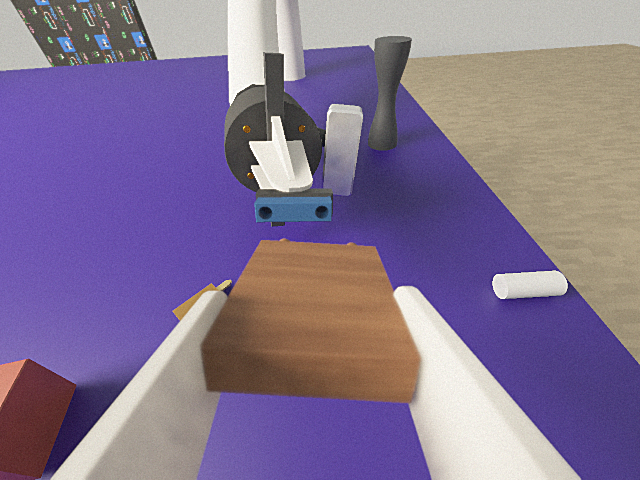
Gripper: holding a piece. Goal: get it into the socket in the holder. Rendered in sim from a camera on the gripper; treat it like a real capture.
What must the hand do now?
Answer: Tilt the piece's back end 3° right, pivoting on its tip. Twist it 3° counterclockwise, as seen from its back end. Shift the piece 11 mm left and 6 mm towards the camera. Then push it straight in.
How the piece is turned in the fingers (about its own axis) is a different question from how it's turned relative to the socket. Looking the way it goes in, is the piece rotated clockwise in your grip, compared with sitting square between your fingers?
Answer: Yes
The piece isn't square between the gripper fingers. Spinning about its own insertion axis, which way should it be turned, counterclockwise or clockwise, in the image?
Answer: counterclockwise
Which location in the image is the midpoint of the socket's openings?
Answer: (293, 212)
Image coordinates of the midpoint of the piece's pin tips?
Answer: (318, 246)
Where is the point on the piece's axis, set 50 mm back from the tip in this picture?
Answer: (312, 333)
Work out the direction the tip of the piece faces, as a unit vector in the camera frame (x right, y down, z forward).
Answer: [0.02, -0.35, 0.94]
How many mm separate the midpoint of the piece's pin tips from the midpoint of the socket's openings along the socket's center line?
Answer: 24 mm
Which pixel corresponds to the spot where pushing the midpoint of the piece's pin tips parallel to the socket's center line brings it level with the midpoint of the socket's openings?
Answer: (316, 225)
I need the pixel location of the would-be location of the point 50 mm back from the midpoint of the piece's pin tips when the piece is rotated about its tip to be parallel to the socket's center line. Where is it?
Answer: (325, 337)
